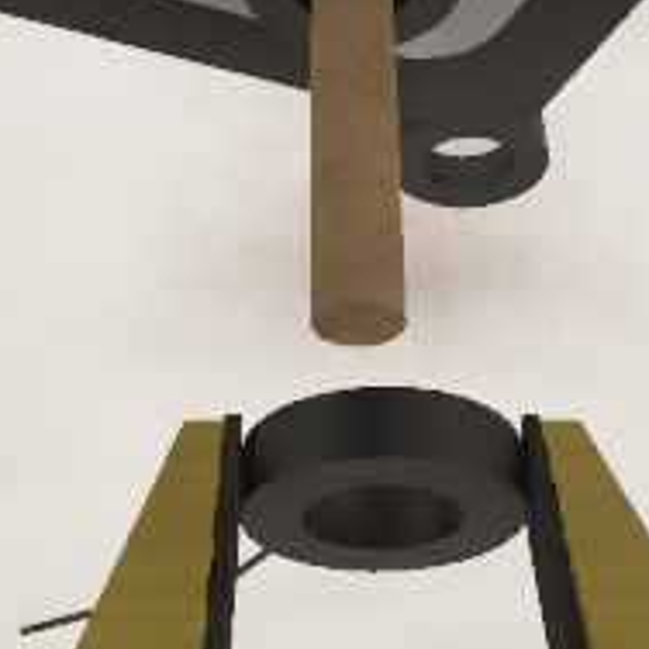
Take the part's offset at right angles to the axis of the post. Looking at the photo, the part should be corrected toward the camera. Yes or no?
Yes
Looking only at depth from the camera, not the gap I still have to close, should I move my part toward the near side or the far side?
Toward the near side.
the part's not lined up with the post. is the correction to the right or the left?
to the left
